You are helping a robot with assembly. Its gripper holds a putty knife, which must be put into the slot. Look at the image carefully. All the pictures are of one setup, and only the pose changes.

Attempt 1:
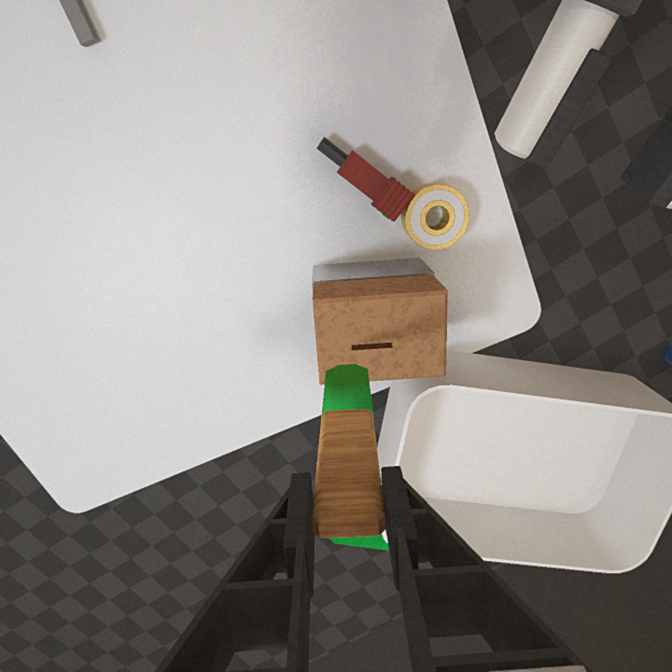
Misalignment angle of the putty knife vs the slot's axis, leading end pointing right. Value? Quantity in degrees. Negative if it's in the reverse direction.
2
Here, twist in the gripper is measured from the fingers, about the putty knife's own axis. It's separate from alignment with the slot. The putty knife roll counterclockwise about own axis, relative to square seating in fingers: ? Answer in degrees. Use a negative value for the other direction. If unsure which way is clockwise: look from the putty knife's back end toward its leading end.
0
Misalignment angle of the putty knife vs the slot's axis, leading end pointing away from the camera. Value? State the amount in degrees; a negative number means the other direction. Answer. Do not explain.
3
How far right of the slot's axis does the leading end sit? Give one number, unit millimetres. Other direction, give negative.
-15
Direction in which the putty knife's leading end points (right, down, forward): [0.02, -0.31, 0.95]
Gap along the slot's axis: 22 mm

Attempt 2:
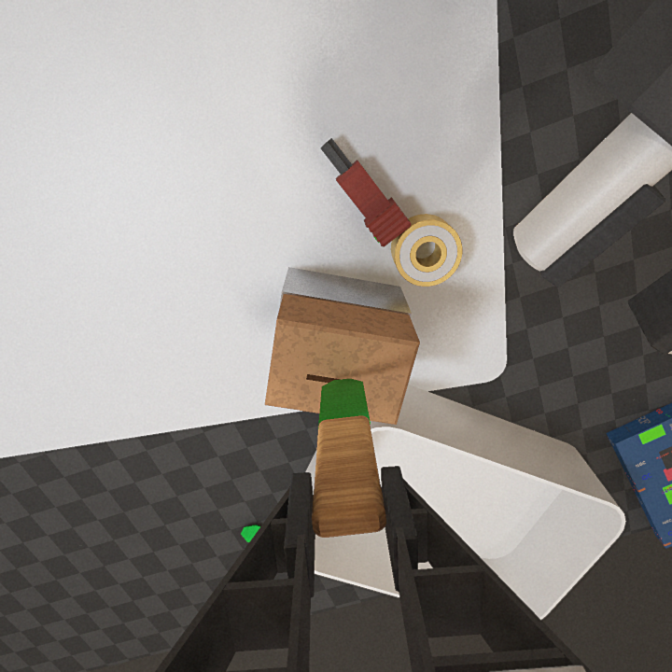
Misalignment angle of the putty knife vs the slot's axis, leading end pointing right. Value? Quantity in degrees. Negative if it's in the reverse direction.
0
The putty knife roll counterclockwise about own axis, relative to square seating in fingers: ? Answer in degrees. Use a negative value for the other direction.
3
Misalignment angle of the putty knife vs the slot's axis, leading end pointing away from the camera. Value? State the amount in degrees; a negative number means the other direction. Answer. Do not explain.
11
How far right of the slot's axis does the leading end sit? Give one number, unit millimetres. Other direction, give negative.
7
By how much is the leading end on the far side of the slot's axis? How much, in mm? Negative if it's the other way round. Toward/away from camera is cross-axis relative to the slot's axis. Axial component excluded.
-1
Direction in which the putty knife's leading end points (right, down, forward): [0.00, -0.23, 0.97]
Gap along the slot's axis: 2 mm

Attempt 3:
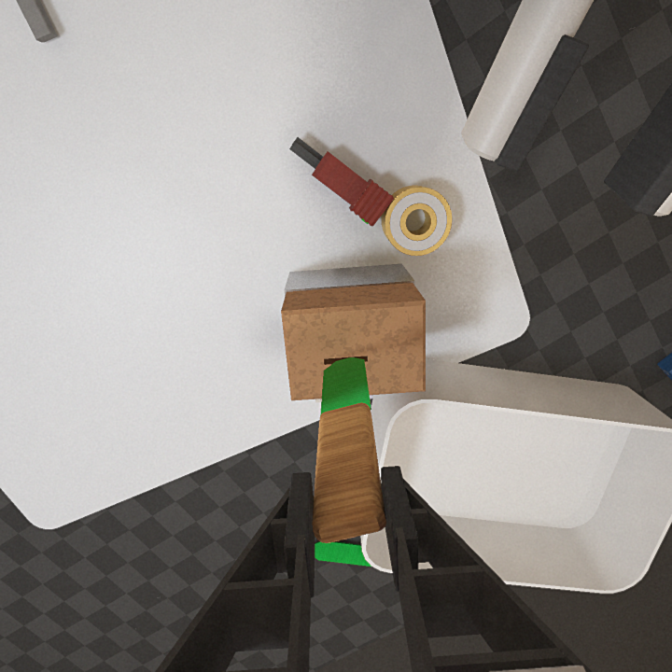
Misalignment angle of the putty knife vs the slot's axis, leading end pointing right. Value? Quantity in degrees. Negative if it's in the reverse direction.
2
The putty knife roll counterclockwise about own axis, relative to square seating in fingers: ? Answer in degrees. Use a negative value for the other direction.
12
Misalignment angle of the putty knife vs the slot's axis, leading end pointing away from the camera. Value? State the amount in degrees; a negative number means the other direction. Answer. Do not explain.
1
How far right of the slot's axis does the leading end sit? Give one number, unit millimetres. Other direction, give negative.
-1
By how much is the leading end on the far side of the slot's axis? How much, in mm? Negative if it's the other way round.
-3
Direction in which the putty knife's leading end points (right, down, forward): [0.00, -0.33, 0.94]
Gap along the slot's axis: 5 mm
